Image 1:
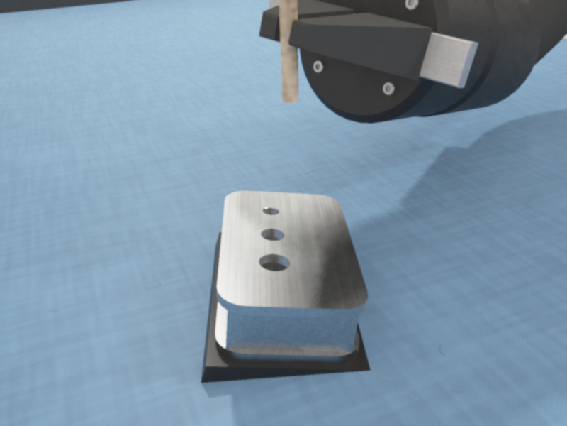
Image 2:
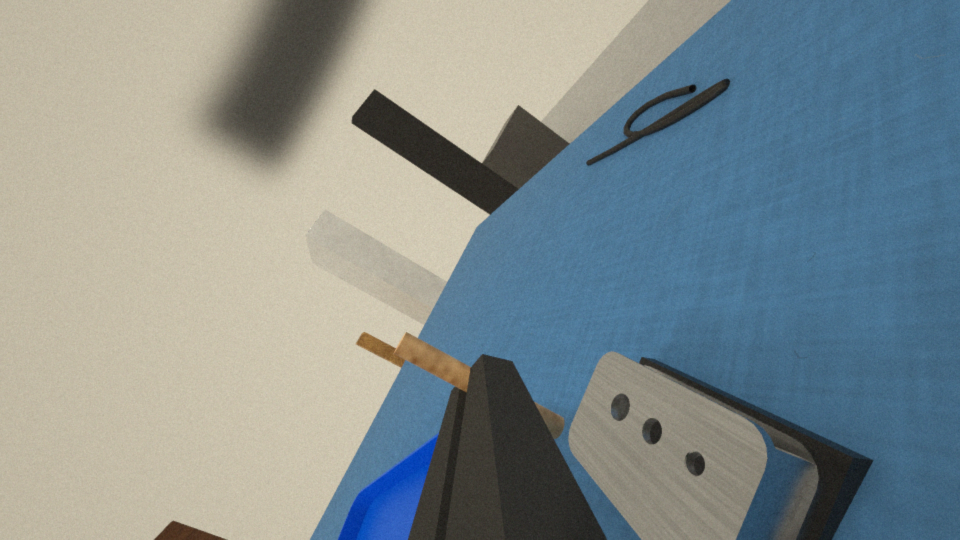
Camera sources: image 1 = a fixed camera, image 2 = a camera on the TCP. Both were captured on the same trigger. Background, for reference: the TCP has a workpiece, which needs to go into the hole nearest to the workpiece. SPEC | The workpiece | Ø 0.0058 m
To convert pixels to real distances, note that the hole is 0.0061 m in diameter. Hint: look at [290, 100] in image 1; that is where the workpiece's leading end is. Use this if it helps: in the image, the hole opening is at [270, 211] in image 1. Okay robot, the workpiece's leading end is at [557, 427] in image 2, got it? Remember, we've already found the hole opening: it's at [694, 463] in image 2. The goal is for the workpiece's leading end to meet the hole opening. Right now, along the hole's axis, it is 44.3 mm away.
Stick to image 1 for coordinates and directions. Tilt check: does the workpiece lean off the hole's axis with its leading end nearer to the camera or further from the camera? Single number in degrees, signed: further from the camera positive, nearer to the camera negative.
5
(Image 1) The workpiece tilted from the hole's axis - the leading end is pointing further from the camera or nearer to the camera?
Further
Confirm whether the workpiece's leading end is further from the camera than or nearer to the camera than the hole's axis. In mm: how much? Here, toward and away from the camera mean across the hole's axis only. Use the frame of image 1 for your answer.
Nearer, 0.3 mm
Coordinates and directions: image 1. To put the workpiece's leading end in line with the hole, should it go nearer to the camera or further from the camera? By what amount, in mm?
Further, 0.3 mm
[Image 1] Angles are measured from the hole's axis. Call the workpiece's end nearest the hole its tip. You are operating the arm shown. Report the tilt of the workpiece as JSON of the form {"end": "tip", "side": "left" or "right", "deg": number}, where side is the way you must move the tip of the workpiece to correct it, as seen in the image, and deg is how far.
{"end": "tip", "side": "left", "deg": 6}
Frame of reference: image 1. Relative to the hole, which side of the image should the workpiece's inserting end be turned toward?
Left
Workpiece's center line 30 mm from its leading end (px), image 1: [288, 10]
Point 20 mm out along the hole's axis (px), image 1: [274, 163]
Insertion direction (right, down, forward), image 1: [-0.08, 0.88, 0.47]
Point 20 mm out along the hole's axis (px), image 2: [638, 443]
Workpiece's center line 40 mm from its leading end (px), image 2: [422, 354]
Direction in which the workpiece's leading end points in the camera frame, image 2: [0.85, 0.51, 0.14]
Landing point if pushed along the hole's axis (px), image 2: [687, 473]
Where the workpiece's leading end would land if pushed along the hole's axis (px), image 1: [280, 212]
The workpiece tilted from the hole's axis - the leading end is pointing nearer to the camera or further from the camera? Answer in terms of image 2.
Nearer
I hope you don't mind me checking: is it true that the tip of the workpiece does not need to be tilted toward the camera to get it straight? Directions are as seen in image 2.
Yes
